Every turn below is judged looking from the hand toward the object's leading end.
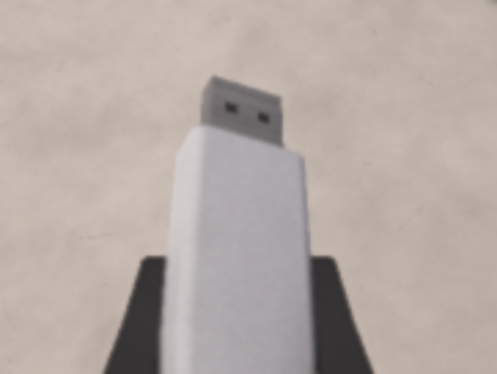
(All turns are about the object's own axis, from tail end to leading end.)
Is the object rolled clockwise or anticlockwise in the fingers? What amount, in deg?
Clockwise, 23°
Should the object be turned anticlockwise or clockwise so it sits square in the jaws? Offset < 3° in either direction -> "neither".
Anticlockwise
